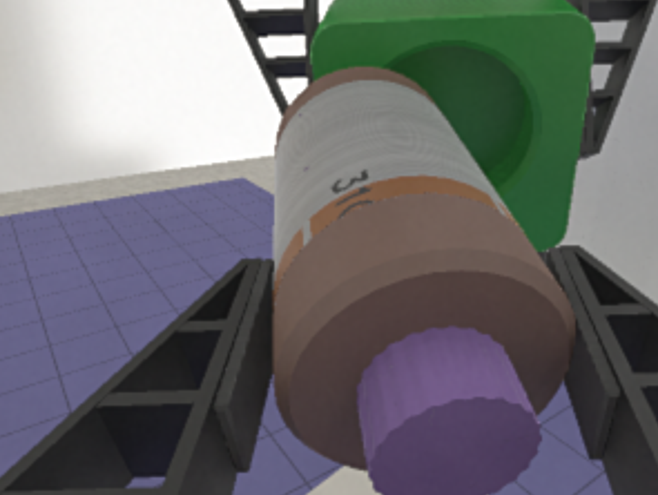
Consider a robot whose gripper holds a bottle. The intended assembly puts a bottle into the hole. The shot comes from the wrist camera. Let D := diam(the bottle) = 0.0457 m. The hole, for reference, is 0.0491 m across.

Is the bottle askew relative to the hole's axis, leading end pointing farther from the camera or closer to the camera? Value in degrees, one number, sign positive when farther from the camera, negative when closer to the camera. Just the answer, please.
0

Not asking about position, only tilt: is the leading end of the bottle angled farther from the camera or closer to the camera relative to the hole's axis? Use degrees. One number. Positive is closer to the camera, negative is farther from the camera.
0

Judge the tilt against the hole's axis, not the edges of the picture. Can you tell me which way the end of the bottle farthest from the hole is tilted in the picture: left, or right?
Right

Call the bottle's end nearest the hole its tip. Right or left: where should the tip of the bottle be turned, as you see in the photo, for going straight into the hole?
right

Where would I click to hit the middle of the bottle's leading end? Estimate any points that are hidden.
(361, 149)

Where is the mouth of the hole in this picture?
(447, 136)

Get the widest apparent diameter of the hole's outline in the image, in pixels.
176 px

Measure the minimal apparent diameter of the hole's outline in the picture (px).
160 px

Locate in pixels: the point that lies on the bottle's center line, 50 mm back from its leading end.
(395, 257)

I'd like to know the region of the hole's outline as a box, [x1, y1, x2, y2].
[360, 48, 534, 209]

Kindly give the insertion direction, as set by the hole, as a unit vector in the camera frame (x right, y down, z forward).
[-0.01, -0.55, 0.84]

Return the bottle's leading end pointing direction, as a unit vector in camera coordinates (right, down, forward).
[-0.19, -0.53, 0.83]

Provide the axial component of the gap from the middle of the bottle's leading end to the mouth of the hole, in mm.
8 mm

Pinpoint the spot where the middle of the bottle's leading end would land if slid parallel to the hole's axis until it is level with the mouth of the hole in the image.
(363, 136)

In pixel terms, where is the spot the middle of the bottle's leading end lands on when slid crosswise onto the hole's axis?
(449, 148)

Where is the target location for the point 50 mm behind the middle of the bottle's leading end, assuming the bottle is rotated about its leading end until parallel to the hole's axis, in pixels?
(348, 261)
